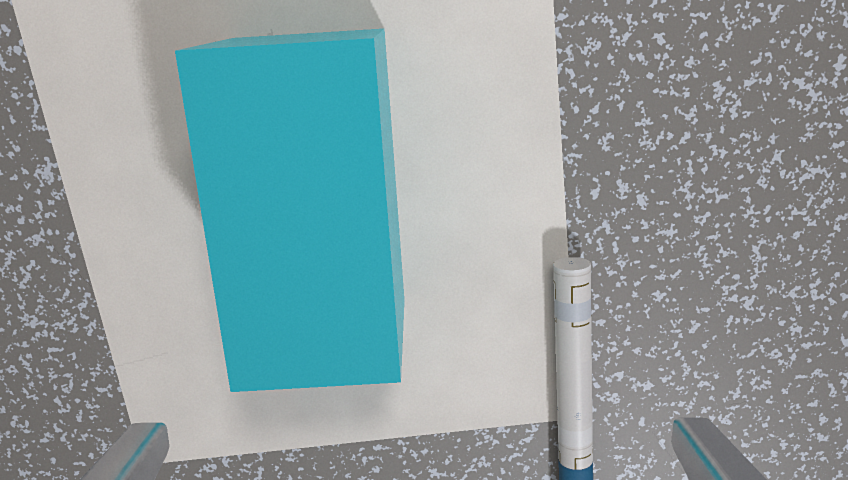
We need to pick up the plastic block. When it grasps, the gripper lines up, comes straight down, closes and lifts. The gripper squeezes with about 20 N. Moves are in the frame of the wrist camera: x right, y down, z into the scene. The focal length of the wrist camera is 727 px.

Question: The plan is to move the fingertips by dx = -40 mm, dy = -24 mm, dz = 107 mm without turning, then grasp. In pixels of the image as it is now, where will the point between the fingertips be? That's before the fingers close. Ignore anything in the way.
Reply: (300, 275)

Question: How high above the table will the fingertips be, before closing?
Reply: 81 mm

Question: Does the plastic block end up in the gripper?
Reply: No
